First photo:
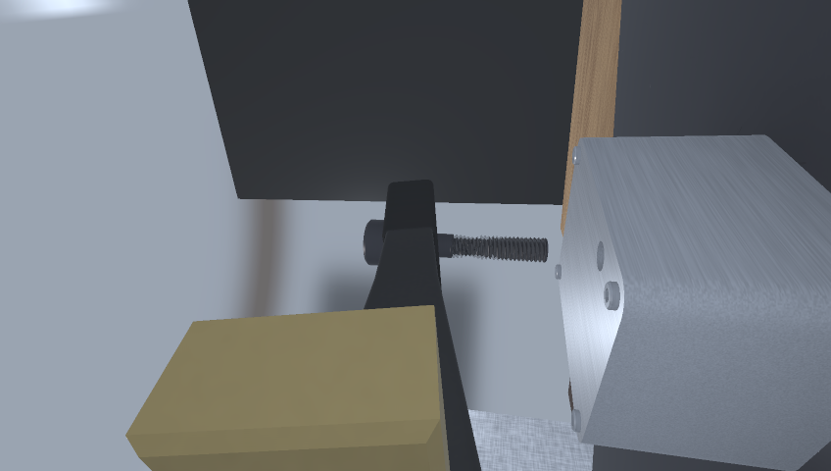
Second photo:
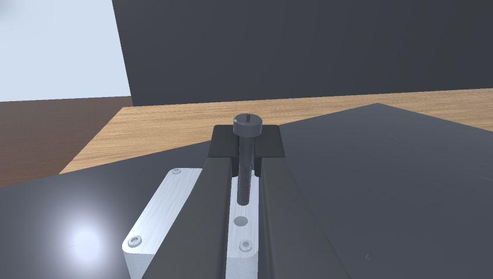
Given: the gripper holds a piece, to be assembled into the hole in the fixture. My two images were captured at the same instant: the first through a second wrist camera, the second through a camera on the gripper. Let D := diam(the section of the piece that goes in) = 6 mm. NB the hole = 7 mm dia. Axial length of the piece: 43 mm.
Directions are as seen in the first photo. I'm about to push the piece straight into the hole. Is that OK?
Not yet. Tilt the piece's rear end 5° away from the camera, pivoting on its tip. Move the piece 0.8 mm down in the image and 0.8 mm away from the camera. Then guide it straight in.
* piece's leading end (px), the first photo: (545, 250)
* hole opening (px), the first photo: (600, 256)
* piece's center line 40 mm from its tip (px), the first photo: (379, 242)
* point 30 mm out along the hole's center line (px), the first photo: (469, 250)
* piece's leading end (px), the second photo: (243, 201)
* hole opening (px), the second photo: (240, 221)
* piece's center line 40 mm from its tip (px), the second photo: (247, 124)
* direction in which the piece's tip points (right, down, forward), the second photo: [-0.05, 0.88, 0.47]
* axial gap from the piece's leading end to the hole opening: 12.1 mm
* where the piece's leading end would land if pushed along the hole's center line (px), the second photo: (243, 221)
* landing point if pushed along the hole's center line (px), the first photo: (601, 252)
